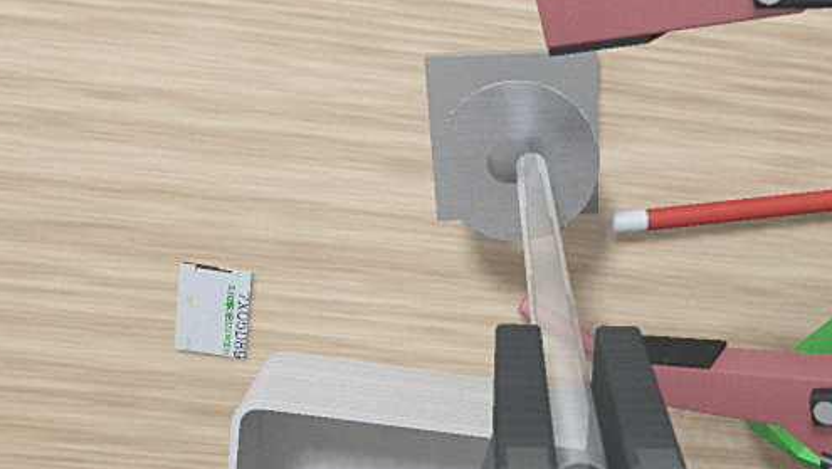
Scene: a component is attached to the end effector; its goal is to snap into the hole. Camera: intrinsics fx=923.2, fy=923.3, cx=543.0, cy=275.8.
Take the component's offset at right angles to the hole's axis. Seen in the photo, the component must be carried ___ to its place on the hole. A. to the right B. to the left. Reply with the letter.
B
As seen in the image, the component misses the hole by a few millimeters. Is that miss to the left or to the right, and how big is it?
To the right, 5.8 mm
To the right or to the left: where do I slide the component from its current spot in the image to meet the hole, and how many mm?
To the left, 5.8 mm
